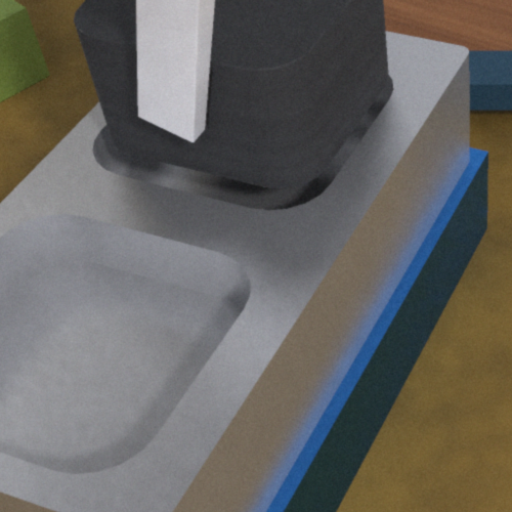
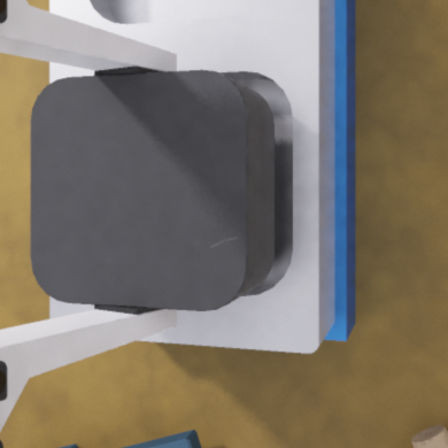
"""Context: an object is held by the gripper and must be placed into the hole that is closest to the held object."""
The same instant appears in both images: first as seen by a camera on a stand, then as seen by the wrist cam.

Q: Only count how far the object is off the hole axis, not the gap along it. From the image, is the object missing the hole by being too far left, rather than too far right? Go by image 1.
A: No

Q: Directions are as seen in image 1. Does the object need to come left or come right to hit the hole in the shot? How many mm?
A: Left, 2.0 mm

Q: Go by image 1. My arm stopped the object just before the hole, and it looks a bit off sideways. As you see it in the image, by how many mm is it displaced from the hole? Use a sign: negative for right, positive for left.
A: -2.0 mm
